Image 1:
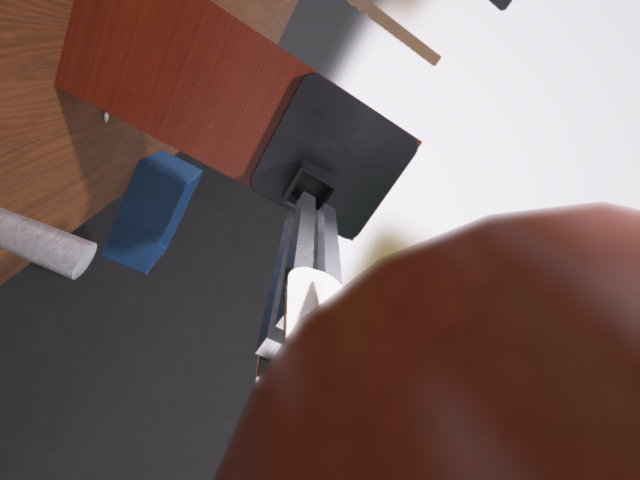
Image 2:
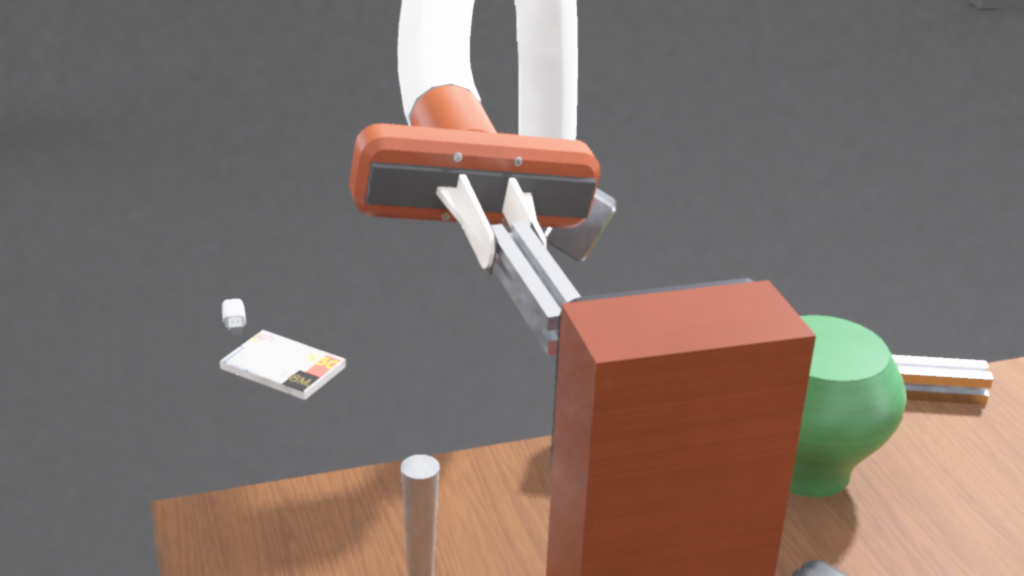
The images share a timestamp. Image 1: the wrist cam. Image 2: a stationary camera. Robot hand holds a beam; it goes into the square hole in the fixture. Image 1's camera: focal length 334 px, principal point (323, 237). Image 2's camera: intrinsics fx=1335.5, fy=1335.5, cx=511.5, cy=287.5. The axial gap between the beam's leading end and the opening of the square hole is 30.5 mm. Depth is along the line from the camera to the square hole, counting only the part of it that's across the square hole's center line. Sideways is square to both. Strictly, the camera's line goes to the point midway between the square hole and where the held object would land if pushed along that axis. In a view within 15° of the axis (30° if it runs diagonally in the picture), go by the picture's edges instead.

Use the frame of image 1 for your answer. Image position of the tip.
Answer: (310, 214)
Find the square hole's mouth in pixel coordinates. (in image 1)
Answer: (309, 195)
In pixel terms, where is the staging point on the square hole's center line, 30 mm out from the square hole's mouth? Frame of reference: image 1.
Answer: (310, 214)
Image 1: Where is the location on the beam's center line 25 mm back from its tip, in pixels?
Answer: (308, 235)
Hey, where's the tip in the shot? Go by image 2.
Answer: (569, 332)
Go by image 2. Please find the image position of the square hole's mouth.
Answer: (590, 369)
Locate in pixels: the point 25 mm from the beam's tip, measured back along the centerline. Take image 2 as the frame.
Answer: (551, 306)
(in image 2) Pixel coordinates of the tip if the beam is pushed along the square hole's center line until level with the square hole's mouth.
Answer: (590, 369)
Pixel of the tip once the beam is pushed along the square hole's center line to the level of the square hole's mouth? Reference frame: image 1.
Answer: (309, 195)
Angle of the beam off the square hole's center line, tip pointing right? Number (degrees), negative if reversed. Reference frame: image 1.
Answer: 3
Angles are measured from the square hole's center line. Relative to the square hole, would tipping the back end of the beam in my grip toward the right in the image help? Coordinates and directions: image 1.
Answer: Yes
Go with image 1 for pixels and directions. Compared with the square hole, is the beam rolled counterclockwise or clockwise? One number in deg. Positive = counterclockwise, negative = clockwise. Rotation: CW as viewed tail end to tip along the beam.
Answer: -2
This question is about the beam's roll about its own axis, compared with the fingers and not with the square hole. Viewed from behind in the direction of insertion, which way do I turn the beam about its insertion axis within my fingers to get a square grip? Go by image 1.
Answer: Anticlockwise
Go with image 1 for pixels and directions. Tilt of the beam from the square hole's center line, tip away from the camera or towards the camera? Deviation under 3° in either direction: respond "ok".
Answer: ok
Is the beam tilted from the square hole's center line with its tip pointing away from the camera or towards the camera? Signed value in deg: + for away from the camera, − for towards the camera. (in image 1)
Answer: -1
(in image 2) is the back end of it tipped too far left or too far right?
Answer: left
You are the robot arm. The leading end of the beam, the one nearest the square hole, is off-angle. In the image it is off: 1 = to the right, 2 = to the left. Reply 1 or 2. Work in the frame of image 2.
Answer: 1
